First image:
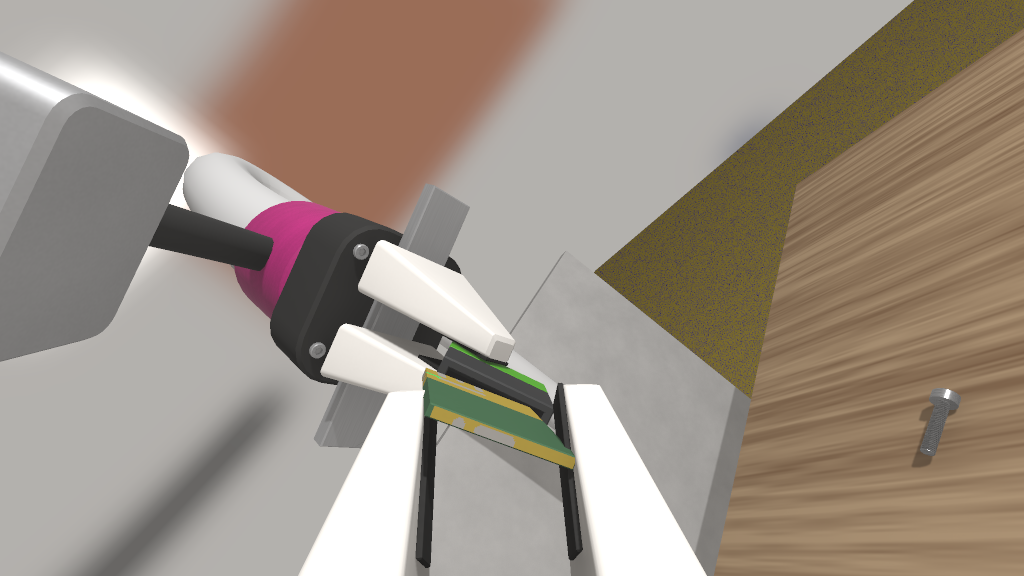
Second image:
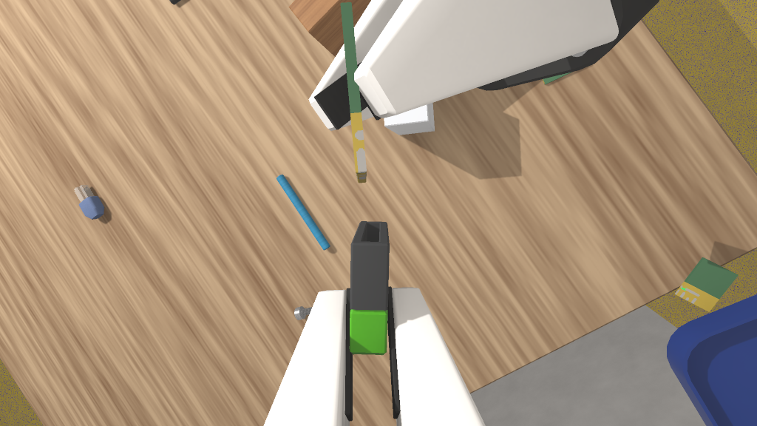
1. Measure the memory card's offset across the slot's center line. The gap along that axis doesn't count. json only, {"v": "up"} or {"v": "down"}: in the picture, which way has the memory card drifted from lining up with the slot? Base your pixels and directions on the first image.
{"v": "up"}

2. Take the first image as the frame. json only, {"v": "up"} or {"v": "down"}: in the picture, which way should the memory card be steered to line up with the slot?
{"v": "down"}

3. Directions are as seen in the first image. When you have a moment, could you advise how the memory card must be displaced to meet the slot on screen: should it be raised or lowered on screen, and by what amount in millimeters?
Lowered, 4.5 mm

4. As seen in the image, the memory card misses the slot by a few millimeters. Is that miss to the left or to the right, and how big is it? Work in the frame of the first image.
To the left, 3.6 mm

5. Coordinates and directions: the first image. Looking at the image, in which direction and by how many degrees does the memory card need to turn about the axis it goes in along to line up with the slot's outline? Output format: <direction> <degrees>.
clockwise 3

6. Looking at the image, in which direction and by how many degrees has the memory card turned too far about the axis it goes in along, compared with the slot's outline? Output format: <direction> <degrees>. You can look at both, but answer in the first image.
counterclockwise 3

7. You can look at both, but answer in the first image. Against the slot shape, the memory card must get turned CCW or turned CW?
CW

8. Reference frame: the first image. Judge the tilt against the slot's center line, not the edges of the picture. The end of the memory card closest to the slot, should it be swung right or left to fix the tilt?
It should be swung right.

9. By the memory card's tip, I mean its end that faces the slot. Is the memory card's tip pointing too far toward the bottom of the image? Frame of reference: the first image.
Yes

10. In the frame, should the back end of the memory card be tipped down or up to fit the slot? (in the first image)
down

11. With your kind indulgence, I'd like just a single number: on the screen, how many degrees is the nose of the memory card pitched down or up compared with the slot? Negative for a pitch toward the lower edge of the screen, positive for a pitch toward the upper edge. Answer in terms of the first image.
-3°

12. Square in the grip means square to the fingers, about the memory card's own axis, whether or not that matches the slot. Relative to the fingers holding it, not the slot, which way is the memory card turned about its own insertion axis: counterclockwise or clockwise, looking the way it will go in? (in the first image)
Clockwise

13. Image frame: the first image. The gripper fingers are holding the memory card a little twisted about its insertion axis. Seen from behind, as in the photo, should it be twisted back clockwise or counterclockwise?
Counterclockwise

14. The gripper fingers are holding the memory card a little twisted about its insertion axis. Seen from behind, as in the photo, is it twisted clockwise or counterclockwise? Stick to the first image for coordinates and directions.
Clockwise
